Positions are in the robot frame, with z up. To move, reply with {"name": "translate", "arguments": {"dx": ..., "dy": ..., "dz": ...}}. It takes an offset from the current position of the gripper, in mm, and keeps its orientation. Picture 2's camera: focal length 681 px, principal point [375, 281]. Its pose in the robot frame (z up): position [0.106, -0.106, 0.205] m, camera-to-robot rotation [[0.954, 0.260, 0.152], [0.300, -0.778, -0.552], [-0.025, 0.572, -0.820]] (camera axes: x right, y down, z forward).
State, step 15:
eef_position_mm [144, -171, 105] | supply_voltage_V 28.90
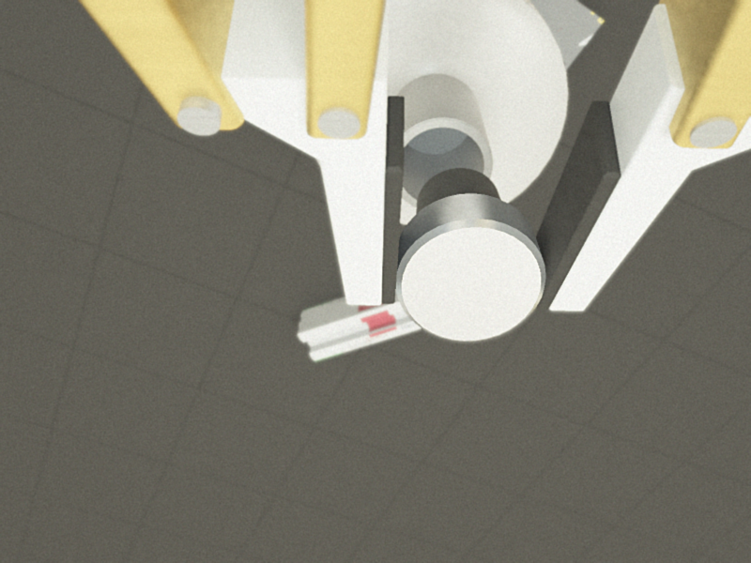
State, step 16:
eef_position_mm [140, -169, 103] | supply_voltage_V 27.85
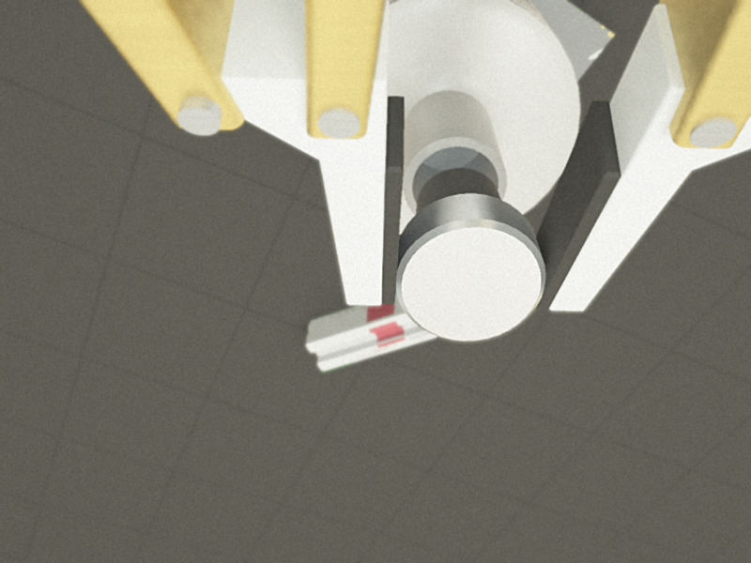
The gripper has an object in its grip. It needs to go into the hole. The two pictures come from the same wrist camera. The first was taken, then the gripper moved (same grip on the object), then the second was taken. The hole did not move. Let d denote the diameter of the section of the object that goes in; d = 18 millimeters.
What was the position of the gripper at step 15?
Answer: [144, -171, 105]
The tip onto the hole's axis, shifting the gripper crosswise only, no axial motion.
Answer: {"name": "translate", "arguments": {"dx": 0, "dy": 0, "dz": 0}}
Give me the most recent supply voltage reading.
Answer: 27.85 V
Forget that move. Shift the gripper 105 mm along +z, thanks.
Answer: {"name": "translate", "arguments": {"dx": 0, "dy": 0, "dz": 105}}
